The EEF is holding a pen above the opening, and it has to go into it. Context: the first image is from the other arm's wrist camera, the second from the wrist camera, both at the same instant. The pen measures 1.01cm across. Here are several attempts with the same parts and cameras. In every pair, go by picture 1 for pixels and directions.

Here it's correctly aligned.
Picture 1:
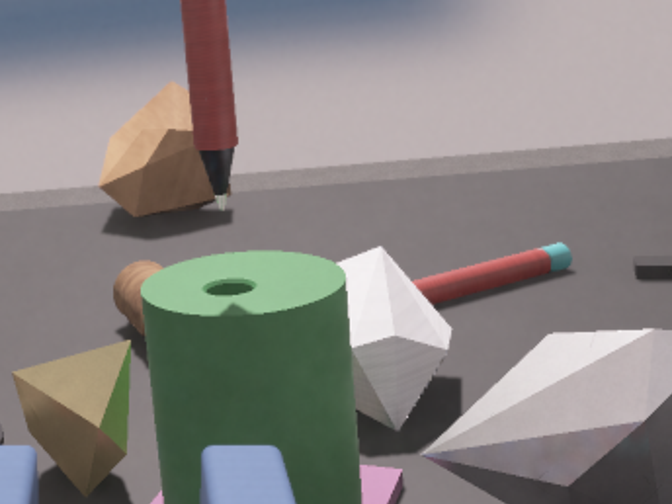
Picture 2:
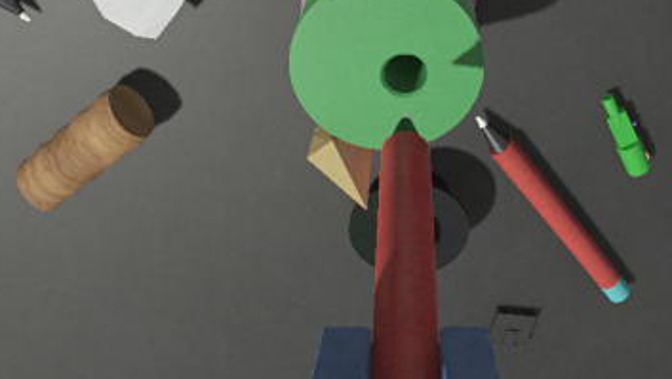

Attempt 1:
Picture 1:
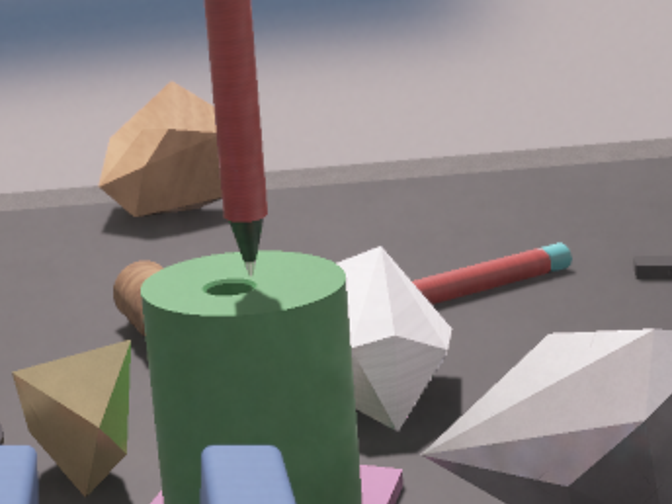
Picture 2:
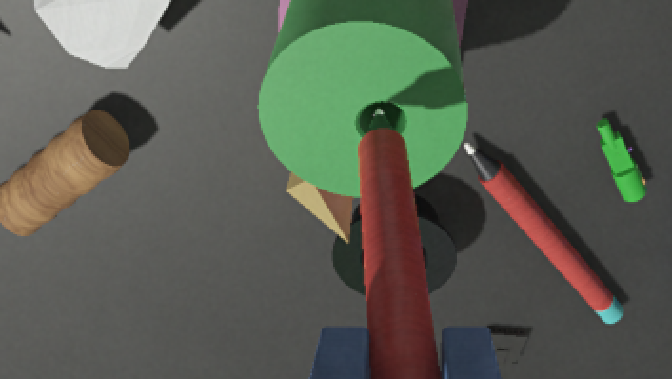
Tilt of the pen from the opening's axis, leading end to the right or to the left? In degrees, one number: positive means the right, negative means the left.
0
